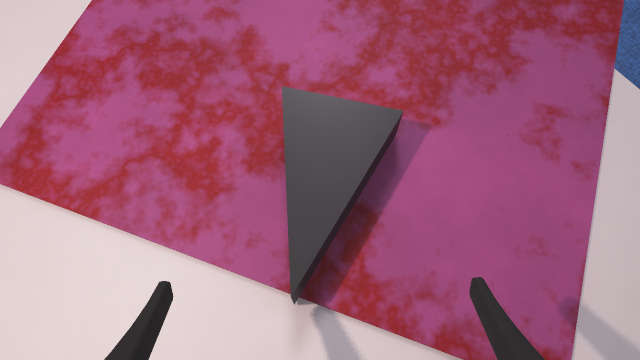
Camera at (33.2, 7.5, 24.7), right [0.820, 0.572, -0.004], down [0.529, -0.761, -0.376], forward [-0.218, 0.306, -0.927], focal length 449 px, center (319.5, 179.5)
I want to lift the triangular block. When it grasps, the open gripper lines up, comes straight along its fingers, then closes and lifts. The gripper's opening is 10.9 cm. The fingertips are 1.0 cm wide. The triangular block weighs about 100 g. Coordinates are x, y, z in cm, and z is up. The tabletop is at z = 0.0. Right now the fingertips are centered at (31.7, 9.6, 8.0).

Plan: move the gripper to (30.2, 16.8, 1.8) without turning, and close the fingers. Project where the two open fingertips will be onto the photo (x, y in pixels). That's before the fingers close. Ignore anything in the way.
(275, 179) and (473, 177)

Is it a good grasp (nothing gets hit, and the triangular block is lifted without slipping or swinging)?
Yes

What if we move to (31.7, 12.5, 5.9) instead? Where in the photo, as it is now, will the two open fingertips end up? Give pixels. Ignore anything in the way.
(233, 238) and (488, 235)

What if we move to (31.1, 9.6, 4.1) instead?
(188, 294) and (431, 291)
